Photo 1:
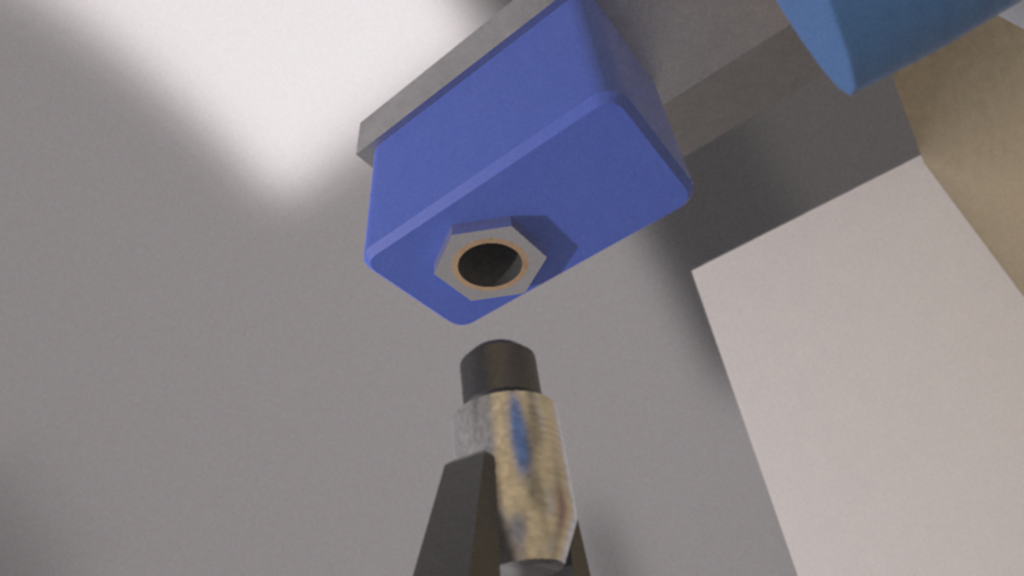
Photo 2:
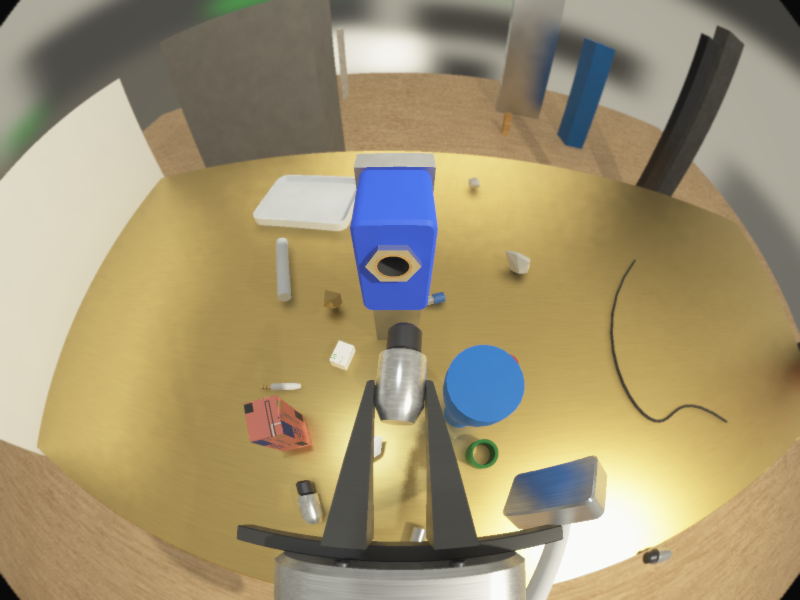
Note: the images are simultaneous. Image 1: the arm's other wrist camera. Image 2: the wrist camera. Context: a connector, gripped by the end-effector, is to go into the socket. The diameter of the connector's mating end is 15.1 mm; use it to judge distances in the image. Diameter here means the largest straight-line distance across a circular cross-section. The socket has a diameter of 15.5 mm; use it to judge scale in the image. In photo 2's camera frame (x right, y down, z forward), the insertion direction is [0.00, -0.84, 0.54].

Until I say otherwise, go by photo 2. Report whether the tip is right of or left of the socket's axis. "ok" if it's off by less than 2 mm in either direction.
right
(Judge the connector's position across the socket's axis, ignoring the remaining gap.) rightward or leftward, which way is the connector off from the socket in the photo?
rightward
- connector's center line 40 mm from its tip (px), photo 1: (523, 561)
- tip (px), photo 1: (496, 353)
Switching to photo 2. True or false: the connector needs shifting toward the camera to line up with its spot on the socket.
True
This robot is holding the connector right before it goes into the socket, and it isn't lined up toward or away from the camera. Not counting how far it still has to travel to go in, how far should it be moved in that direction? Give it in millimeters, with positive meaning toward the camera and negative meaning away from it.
+4.4 mm
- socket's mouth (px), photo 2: (393, 266)
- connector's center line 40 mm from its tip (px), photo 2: (397, 419)
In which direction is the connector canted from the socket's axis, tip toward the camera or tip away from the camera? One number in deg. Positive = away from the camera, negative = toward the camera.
0
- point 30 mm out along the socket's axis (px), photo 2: (392, 321)
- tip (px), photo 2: (405, 328)
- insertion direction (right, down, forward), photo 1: [-0.07, -0.75, 0.65]
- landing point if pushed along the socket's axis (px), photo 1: (489, 244)
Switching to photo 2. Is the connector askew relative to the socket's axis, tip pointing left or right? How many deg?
right, 5°
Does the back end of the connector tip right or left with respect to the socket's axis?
left
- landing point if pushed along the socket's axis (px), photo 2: (404, 272)
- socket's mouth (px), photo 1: (490, 265)
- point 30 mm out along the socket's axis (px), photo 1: (497, 370)
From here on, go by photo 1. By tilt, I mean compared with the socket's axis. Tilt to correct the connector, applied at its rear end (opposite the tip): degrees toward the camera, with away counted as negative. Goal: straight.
4°
